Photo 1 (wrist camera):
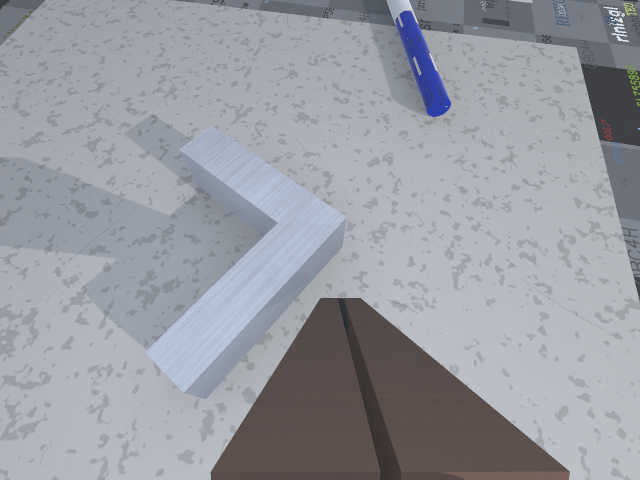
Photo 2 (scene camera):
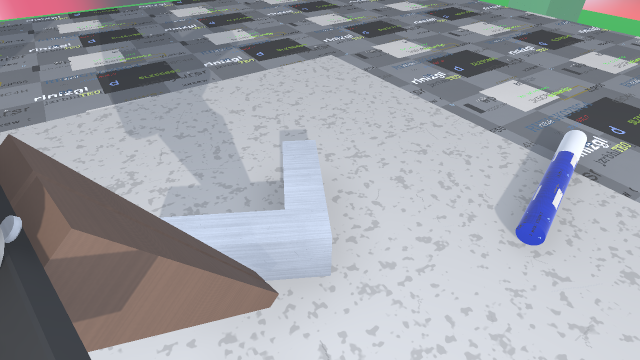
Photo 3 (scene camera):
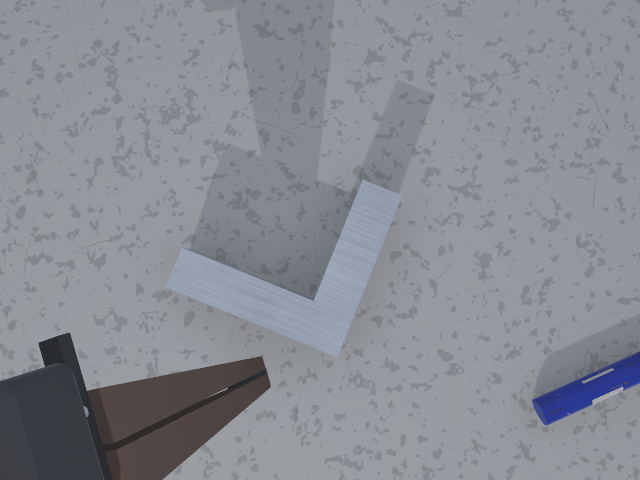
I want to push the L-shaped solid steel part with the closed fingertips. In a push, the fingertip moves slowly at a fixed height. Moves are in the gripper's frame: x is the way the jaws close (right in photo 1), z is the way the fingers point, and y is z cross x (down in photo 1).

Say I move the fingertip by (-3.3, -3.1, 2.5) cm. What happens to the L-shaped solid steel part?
It slides, and turns counterclockwise by about 10° (seen from above).

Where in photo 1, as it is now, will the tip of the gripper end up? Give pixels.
(271, 226)
